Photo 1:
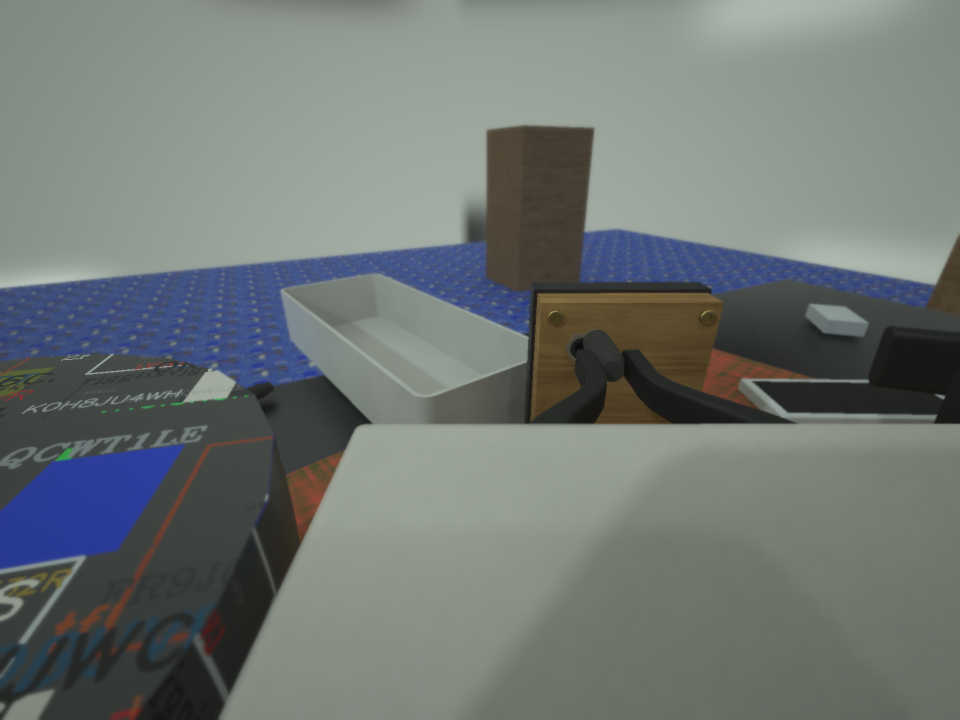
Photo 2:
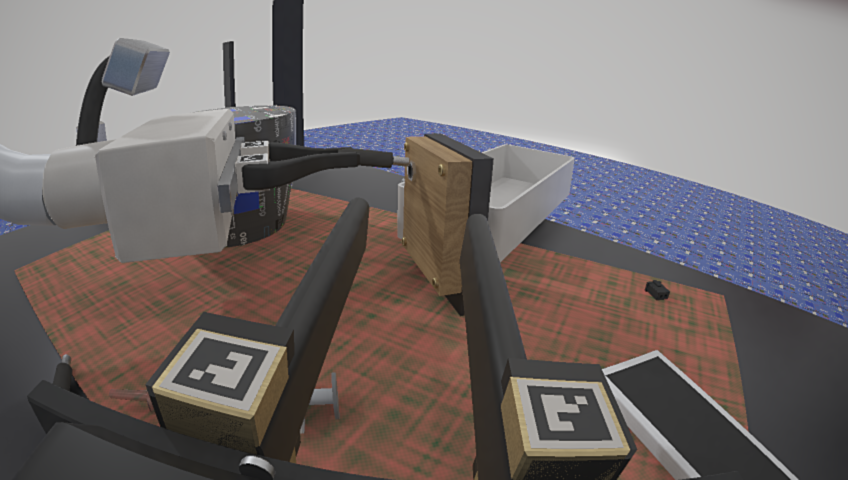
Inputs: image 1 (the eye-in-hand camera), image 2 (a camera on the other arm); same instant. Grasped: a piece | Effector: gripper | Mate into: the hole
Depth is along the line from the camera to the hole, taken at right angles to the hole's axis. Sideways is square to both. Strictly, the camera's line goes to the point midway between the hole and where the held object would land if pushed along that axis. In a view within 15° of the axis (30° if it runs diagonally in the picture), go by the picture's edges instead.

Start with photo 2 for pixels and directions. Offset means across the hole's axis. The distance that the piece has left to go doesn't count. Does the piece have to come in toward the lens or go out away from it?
out
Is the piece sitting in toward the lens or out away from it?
in
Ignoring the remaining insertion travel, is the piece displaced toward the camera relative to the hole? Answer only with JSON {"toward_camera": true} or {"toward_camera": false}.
{"toward_camera": true}
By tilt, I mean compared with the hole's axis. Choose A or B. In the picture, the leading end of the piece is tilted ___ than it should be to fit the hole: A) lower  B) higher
A
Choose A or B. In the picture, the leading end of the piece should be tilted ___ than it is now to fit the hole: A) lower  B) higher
B
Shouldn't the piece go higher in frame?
No
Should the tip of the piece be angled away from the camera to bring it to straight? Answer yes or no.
yes
